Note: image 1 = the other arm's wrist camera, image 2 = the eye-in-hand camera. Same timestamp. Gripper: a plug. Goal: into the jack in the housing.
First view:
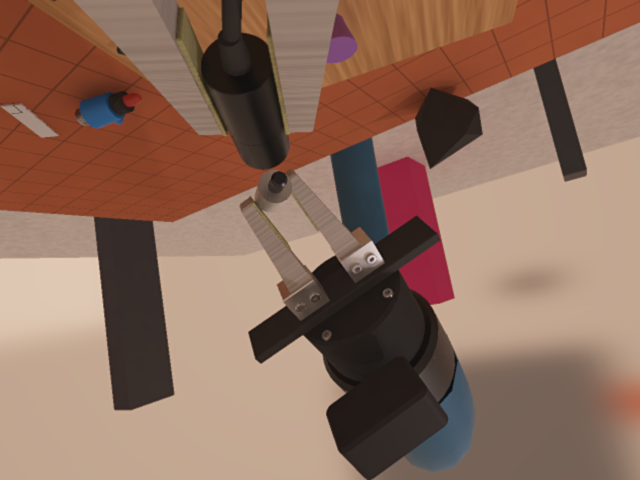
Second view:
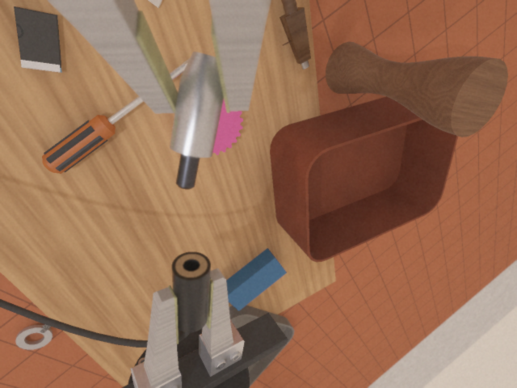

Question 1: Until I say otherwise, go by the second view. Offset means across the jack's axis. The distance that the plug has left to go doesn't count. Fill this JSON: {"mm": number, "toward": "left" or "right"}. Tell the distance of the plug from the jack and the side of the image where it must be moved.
{"mm": 2, "toward": "right"}
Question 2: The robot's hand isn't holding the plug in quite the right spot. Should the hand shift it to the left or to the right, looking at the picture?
It should shift it to the right.
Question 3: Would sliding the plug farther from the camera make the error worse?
Yes
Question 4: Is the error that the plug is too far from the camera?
Yes
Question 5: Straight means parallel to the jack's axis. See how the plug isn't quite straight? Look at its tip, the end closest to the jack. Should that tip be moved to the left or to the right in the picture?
Right
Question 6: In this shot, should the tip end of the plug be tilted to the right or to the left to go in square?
It should be tilted to the right.
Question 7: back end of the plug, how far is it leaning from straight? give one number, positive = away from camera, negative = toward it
+14.3°
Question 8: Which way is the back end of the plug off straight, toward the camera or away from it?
Away from the camera, by 14.3°.
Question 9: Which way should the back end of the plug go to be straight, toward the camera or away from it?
Toward the camera, by 14.3°.
